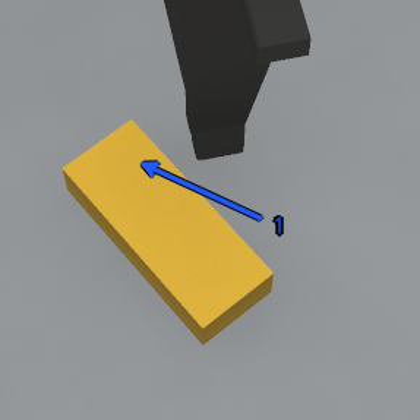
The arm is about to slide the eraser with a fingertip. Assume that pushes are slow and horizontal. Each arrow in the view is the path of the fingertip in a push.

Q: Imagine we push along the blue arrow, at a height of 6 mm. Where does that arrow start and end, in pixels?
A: From [260, 218] to [143, 164]

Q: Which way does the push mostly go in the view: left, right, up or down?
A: left

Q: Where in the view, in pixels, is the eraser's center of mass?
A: [166, 229]

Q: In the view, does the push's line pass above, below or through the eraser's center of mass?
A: Above it

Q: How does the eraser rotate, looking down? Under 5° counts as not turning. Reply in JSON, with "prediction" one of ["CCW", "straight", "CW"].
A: {"prediction": "CCW"}
